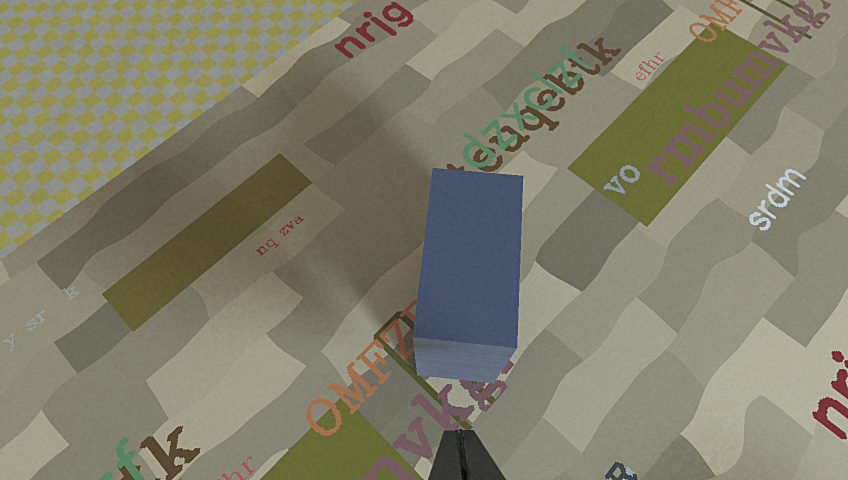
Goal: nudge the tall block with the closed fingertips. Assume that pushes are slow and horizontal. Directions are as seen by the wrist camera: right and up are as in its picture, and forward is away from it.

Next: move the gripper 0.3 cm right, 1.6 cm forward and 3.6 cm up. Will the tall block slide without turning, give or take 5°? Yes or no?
Yes

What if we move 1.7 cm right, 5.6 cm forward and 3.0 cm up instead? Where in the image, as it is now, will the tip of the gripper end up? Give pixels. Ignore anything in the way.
(490, 333)

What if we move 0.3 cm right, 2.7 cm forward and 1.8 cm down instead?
(461, 472)
